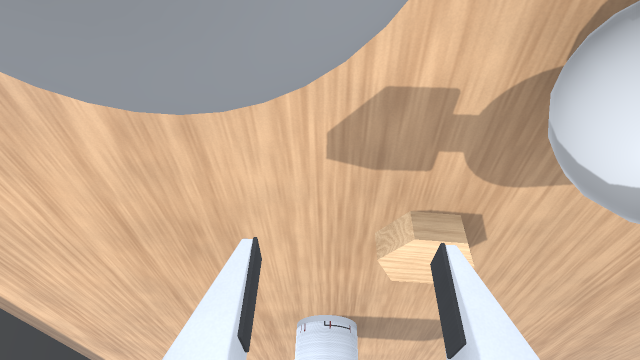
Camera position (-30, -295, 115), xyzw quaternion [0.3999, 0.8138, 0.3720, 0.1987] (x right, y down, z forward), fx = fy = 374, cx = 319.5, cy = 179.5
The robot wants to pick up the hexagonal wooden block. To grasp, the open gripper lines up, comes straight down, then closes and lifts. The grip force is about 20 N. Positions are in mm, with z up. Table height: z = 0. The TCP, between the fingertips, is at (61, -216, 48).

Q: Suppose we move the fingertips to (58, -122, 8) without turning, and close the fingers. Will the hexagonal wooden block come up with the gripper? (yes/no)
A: no

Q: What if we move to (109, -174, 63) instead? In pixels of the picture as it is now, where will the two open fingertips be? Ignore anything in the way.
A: (283, 346) and (418, 350)
